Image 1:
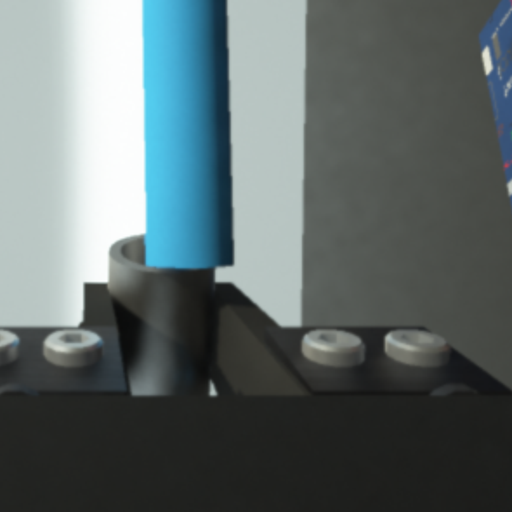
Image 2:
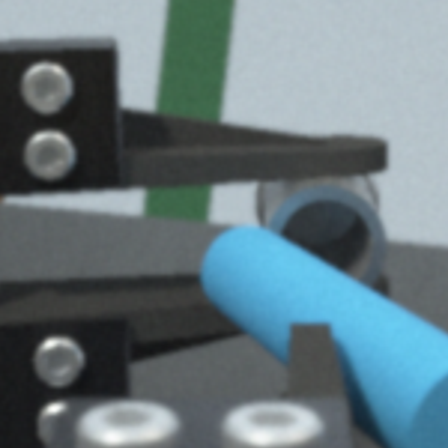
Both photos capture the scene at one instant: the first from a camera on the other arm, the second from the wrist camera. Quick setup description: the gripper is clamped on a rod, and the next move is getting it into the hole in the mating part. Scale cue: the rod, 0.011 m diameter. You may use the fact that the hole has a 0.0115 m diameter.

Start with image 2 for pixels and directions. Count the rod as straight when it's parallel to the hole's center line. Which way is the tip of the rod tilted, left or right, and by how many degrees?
Left, 19 degrees

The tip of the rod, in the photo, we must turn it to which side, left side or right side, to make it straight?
right

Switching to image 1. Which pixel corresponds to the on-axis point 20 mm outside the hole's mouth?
(164, 109)

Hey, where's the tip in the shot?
(189, 265)

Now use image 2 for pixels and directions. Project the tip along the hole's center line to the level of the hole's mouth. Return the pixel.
(246, 267)

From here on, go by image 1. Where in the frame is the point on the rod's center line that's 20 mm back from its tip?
(186, 107)

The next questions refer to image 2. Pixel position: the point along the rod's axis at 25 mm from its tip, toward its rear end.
(321, 325)

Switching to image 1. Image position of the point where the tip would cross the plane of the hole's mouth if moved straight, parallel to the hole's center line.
(189, 279)

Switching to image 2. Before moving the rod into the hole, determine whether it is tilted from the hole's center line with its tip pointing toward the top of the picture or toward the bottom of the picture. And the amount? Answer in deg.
0°

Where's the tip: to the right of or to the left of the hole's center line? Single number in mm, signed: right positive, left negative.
-9.6

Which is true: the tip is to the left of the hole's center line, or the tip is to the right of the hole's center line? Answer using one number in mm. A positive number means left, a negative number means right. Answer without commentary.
+9.6

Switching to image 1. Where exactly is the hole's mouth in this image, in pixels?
(161, 251)

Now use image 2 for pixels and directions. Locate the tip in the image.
(246, 271)

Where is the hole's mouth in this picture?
(325, 246)

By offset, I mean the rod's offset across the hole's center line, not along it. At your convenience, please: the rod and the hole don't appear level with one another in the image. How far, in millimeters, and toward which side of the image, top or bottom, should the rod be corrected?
Toward the top, 2.5 mm

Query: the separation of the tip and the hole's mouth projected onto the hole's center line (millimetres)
2.0 mm

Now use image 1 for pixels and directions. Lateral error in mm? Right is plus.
3.7 mm
